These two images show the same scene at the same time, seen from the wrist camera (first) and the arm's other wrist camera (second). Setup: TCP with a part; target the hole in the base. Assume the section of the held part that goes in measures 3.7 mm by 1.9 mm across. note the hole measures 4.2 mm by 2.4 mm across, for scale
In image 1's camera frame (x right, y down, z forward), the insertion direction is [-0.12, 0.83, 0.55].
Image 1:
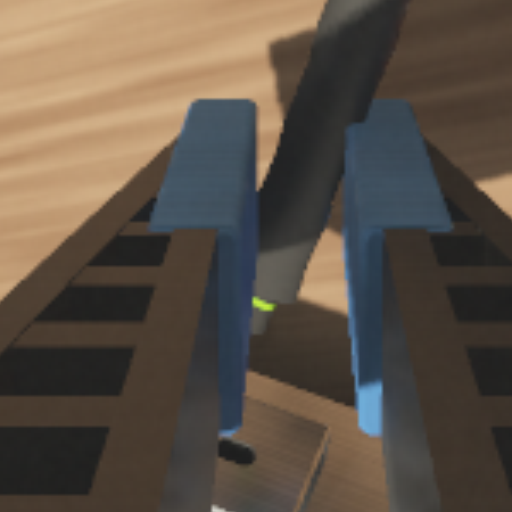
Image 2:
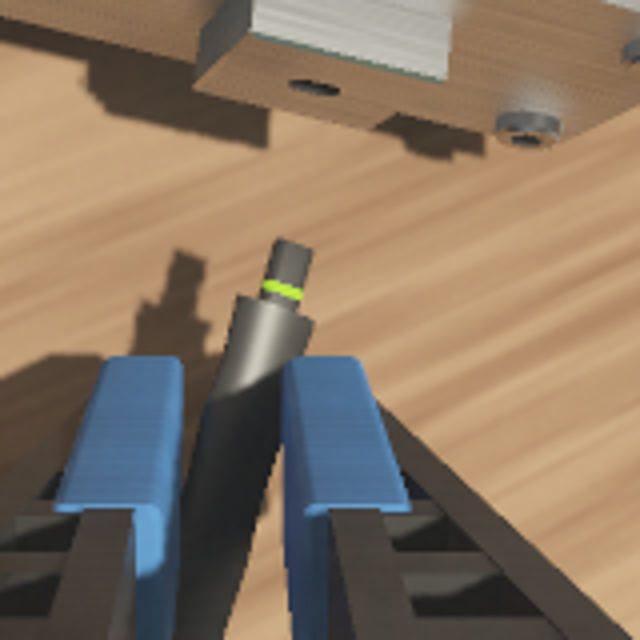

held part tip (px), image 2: (294, 245)
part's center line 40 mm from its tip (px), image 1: (365, 11)
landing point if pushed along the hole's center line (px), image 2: (310, 114)
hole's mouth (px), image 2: (314, 87)
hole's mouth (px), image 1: (235, 451)
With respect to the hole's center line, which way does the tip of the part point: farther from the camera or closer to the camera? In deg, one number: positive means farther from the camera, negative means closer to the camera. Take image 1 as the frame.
-2
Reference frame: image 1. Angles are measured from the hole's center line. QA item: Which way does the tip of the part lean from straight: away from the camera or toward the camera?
The tip leans 2° toward the camera.
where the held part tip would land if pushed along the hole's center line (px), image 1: (238, 399)
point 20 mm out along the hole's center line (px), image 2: (285, 323)
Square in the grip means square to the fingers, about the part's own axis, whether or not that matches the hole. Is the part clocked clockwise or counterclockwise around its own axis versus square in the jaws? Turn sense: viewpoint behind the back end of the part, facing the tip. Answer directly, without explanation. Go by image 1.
clockwise
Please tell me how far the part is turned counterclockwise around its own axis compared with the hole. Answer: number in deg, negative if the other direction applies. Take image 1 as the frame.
-2
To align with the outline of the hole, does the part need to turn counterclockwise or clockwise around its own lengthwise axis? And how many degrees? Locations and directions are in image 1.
counterclockwise, 2°
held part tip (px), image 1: (249, 324)
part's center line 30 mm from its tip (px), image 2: (195, 592)
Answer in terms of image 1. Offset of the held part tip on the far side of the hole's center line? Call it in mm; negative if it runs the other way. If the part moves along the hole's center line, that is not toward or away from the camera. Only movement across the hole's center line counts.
7
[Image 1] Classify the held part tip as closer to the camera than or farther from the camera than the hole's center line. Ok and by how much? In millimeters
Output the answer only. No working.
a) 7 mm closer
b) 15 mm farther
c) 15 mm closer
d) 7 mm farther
d
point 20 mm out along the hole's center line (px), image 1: (255, 318)
